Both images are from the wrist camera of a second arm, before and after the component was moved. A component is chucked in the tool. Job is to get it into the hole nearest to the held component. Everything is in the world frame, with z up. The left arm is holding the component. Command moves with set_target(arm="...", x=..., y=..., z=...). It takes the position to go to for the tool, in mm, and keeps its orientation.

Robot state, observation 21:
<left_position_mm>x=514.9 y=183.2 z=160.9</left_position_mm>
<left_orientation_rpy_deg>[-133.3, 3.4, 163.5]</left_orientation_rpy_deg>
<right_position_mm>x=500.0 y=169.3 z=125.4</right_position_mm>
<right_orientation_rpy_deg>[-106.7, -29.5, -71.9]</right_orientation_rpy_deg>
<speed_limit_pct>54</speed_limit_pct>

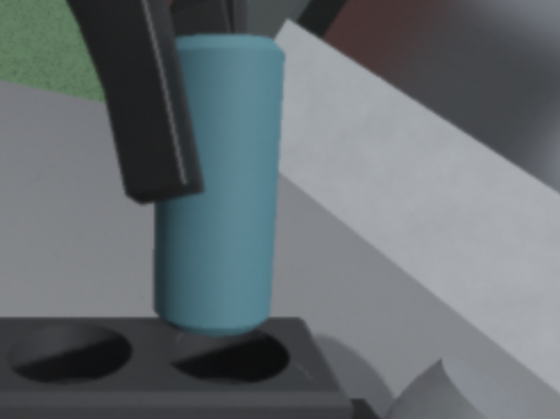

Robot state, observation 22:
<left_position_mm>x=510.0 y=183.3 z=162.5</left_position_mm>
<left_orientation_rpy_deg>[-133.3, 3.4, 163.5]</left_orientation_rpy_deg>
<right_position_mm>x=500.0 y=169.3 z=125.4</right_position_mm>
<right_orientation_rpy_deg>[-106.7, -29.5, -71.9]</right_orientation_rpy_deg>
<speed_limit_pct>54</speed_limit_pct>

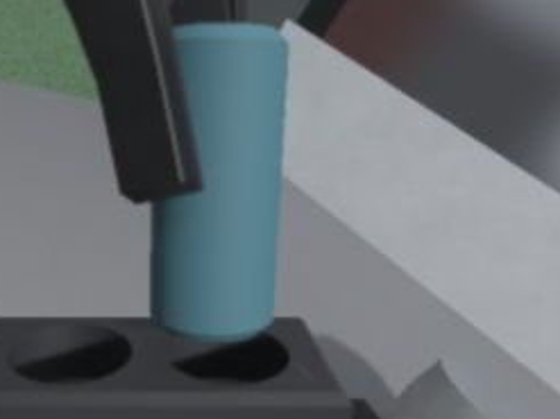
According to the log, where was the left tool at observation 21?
x=514.9 y=183.2 z=160.9

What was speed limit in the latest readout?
54%

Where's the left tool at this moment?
x=510.0 y=183.3 z=162.5

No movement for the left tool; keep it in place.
set_target(arm="left", x=510.0, y=183.3, z=162.5)
